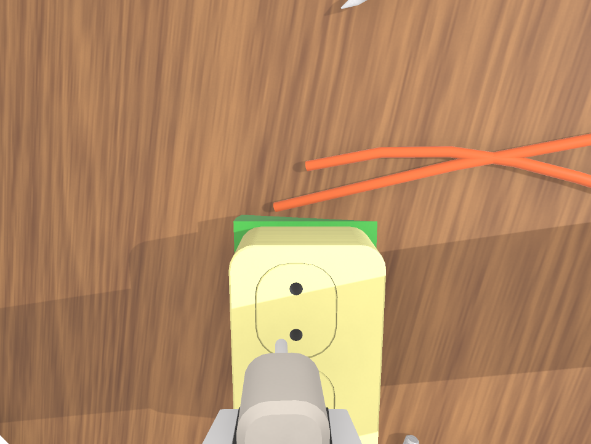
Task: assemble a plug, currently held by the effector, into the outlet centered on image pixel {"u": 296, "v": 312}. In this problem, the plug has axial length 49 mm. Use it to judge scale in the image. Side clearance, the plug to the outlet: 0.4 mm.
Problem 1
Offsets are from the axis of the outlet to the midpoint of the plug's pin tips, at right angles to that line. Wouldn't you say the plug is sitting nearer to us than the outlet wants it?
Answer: No
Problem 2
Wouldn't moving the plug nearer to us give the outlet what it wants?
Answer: Yes
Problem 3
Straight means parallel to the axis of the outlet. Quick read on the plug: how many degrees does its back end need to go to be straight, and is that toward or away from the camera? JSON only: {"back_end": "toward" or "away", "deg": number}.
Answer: {"back_end": "away", "deg": 3}
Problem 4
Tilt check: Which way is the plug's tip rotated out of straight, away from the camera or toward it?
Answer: The tip is rotated 3° away from the camera.
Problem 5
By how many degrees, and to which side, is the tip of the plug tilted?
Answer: 2° to the left
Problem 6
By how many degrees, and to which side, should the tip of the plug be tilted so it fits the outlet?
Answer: 2° to the right
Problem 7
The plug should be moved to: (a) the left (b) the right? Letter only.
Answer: b
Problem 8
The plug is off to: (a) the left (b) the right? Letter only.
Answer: a
